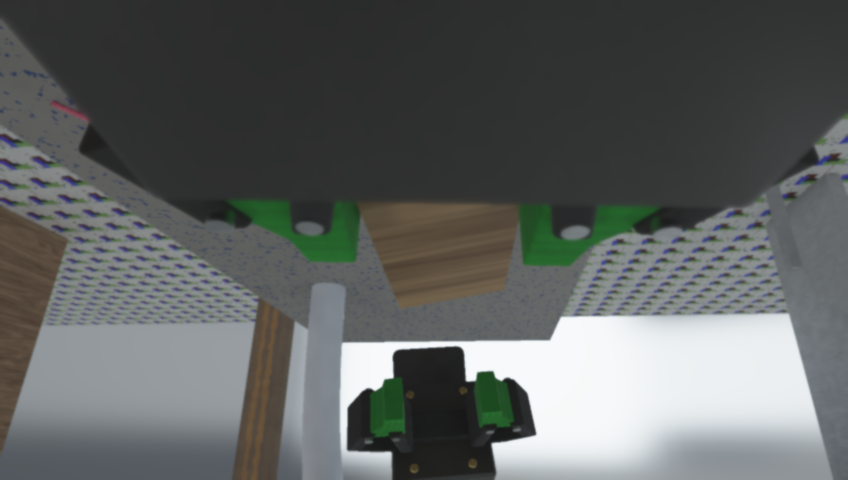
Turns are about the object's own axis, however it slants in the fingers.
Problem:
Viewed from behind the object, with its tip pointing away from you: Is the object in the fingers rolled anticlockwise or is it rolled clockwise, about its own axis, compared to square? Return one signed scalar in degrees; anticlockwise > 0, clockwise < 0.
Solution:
+10
